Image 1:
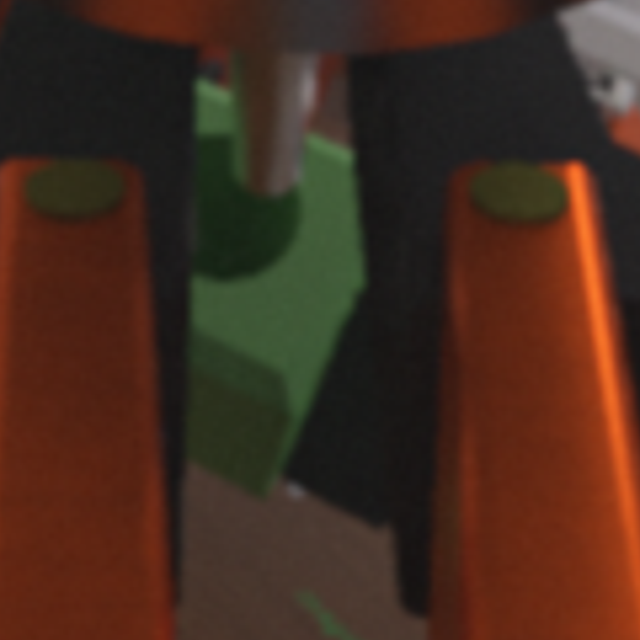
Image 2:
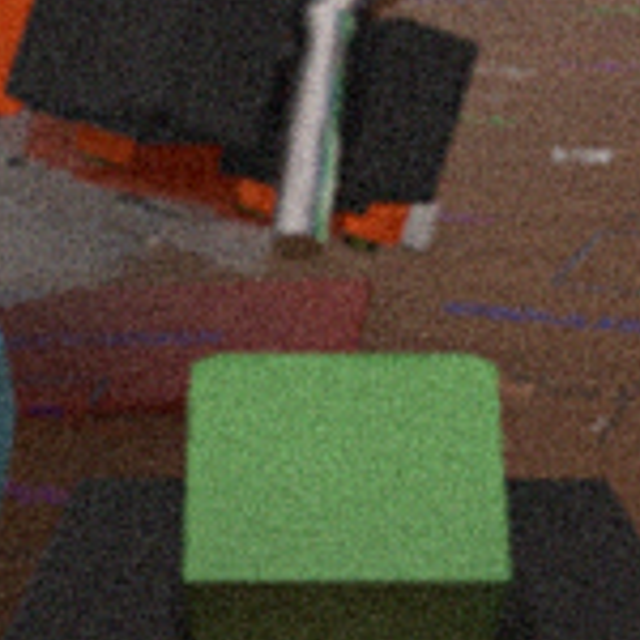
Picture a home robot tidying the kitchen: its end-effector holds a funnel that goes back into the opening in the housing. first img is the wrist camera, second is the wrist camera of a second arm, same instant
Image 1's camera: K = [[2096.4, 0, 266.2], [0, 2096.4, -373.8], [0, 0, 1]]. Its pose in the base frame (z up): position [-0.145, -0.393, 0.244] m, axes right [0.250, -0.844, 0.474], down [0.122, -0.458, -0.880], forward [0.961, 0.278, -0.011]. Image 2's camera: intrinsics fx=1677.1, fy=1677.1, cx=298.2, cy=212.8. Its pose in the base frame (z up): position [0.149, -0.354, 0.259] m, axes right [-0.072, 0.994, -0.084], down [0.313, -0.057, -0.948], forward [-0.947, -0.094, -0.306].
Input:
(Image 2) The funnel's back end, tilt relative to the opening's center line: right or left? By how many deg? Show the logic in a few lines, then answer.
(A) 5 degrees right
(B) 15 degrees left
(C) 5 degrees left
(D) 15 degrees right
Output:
Tip at [298, 247]
20 mm back along its center line: [317, 74]
If it were straight, that would be at [298, 70]
The difference has a component of 19.1 px right
At about 10.19 px/mm, that's 19.1 / 10.19 = 1.9 mm
Its back end leans asin(1.9 / 20) = 5° that way, so its tip points left
Final answer: A
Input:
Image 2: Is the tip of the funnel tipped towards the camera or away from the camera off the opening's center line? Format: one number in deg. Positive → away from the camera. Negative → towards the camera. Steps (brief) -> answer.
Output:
Tip at [298, 247]
20 mm back along its center line: [317, 74]
If it were straight, that would be at [298, 70]
The difference has a component of 2.8 px away from the camera
At about 6.03 px/mm, that's 2.8 / 6.03 = 0.5 mm
Its back end leans asin(0.5 / 20) = 1° that way, so its tip points towards the camera
Final answer: -1
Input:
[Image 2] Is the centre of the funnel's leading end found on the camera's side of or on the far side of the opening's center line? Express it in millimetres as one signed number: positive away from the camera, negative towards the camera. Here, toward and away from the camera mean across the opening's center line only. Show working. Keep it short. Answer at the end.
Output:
Image 2: tip at [298, 247], opening at [341, 398]
Image 1: tip at [267, 162], opening at [221, 205]
Let g be the gap along the axis, d the offset away from image 2's camera, and s the offset to the right in image 2
s ≈ -3.7 mm
In image 2 it looks 13.8 mm out along the axis: 0.91 g - 0.42 d - 0.01 s = 13.8
In image 1 it looks 3.6 mm out along the axis: 0.46 g - 0.86 d + 0.24 s = 3.6
Solving: g = 16.9 mm, d = 3.8 mm
Final answer: +3.8
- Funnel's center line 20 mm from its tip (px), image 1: [275, 7]
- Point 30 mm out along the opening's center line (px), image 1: [266, 2]
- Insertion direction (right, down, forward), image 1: [-0.12, 0.67, 0.74]
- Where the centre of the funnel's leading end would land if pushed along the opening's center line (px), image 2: [298, 417]
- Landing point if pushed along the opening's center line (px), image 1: [241, 267]
